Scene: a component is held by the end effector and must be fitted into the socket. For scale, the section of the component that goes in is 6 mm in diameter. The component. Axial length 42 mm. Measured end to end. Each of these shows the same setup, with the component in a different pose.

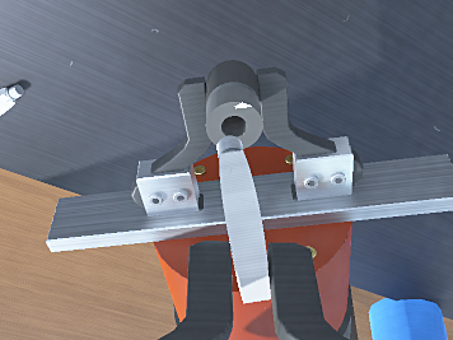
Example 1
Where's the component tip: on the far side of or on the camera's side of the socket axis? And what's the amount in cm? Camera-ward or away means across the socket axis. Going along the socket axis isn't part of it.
0.0 cm
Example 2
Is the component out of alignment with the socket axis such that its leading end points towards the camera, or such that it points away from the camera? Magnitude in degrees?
5 deg towards
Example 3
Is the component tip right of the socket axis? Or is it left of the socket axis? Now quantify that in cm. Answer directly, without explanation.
0.1 cm left
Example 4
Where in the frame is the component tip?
[229, 145]
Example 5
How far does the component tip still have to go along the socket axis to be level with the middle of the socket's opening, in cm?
0.8 cm

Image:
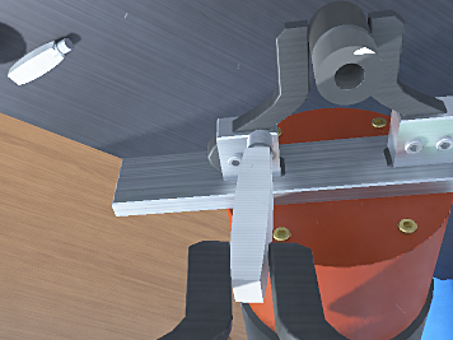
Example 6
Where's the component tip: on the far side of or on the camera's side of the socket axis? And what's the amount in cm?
1.1 cm to the far side
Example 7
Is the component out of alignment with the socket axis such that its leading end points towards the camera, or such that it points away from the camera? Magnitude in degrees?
4 deg towards
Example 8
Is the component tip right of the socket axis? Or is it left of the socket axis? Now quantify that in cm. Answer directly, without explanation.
2.1 cm left
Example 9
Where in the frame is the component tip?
[260, 139]
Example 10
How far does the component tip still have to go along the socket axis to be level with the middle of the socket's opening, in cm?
0.2 cm

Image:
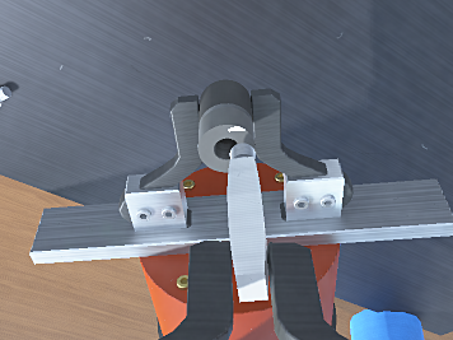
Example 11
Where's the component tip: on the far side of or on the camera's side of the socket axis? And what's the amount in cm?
0.0 cm
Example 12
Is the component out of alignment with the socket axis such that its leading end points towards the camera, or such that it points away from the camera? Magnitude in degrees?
0 deg
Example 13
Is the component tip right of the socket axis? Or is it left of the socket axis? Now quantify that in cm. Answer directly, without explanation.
0.4 cm right
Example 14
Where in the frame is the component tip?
[242, 153]
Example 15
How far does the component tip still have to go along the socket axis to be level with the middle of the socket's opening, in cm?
0.3 cm

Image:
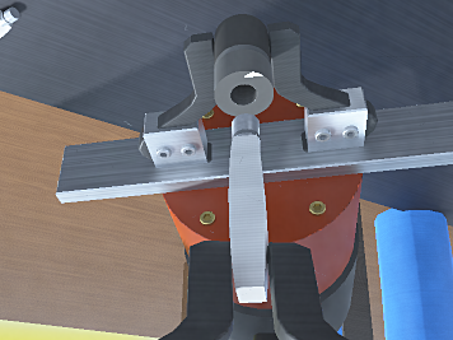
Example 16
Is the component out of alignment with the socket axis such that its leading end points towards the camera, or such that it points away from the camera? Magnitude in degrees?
5 deg towards
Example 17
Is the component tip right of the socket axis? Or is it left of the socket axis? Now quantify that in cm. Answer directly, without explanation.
0.0 cm
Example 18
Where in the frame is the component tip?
[245, 122]
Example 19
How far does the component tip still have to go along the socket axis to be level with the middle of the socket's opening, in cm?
0.9 cm

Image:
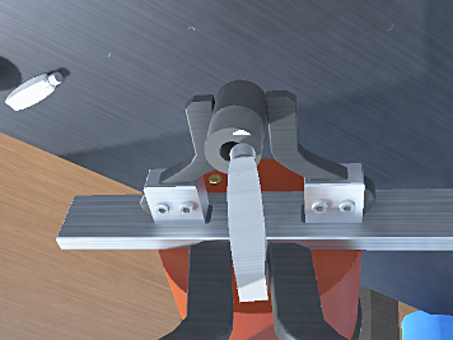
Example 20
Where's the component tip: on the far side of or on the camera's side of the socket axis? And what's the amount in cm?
0.1 cm to the camera's side
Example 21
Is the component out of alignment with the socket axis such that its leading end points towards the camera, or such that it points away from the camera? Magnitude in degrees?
3 deg away
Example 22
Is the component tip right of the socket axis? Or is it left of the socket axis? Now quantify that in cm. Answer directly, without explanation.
0.2 cm right
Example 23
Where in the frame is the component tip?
[242, 153]
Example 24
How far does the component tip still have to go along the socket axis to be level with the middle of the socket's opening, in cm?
0.1 cm

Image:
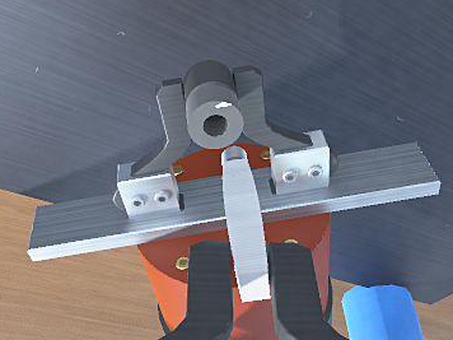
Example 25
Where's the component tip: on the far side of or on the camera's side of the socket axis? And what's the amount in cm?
0.3 cm to the far side
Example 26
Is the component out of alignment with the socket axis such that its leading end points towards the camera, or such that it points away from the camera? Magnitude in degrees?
2 deg away
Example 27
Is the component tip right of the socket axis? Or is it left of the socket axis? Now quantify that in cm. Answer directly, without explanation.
0.3 cm right
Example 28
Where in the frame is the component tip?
[233, 156]
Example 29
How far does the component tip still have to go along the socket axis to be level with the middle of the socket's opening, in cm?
1.0 cm

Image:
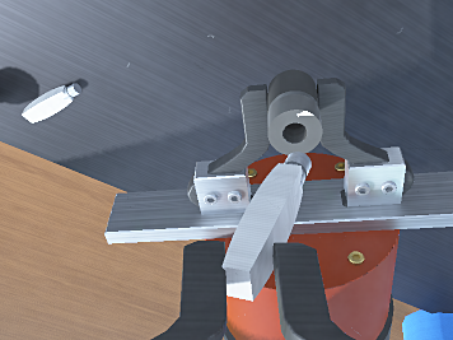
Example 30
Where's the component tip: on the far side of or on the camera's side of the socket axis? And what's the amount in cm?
0.2 cm to the camera's side
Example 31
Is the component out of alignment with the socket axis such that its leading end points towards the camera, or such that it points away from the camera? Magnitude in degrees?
4 deg away
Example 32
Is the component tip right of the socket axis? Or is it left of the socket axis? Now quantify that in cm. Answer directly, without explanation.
0.1 cm right
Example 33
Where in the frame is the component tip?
[299, 162]
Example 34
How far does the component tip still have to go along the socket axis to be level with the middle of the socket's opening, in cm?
1.5 cm

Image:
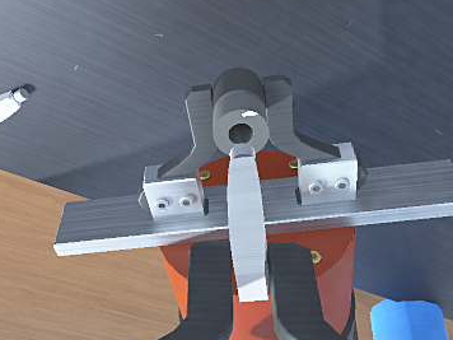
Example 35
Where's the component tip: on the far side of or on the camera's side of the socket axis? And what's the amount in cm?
0.0 cm
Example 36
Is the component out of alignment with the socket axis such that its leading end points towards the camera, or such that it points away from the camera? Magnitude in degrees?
0 deg
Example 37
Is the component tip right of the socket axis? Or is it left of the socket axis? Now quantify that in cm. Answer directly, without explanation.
0.0 cm
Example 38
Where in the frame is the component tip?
[242, 153]
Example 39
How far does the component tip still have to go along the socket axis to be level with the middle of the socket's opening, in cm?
0.8 cm
